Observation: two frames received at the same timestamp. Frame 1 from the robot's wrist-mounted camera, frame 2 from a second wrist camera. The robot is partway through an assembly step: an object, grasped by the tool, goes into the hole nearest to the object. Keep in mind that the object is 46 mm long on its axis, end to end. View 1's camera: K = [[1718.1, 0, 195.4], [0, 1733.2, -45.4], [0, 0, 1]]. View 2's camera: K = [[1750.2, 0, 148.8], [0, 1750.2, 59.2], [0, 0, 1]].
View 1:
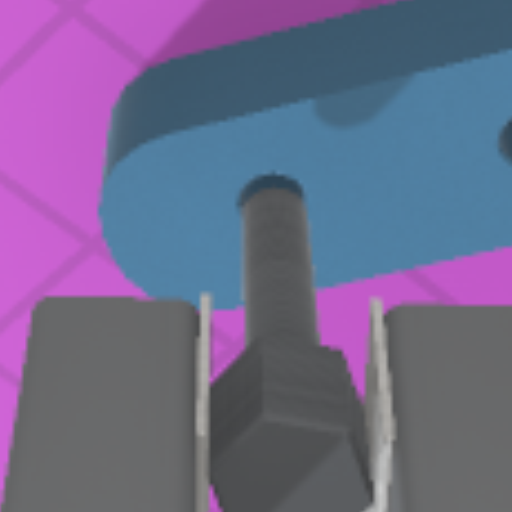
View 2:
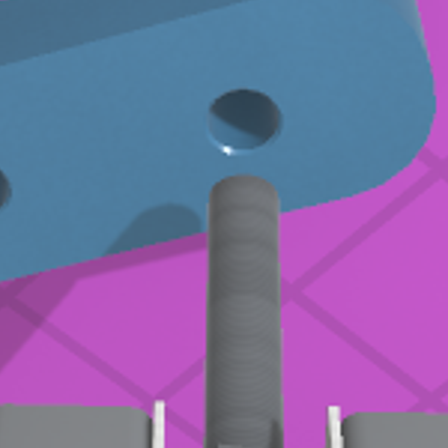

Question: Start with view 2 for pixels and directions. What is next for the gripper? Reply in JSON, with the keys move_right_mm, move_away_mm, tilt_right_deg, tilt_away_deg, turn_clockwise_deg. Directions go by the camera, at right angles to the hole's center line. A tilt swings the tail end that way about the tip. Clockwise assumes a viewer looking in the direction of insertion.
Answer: {"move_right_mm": 0.2, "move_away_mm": -3.8, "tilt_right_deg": 1, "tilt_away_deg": -11, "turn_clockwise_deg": 0}
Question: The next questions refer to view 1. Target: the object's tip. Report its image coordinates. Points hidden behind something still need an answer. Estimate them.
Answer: (274, 213)
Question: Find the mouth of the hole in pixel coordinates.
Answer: (273, 202)
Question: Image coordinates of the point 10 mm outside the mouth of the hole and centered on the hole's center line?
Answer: (274, 263)
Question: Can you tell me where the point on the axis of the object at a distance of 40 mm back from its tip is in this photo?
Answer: (288, 443)
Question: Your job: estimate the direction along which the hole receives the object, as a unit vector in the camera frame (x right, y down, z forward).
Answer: [0.03, -0.50, 0.87]
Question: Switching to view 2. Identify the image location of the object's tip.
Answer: (243, 193)
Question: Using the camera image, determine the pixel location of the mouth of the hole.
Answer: (242, 122)
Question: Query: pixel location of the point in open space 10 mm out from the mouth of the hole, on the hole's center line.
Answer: (244, 179)
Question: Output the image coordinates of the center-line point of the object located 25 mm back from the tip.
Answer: (243, 402)
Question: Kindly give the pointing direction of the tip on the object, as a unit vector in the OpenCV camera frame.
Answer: [0.04, -0.66, 0.75]
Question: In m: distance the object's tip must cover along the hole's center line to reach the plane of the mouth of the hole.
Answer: 0.007 m
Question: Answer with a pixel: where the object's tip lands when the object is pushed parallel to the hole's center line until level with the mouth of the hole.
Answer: (242, 154)
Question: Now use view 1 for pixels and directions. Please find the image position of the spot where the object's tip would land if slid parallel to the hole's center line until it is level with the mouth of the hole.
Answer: (273, 173)
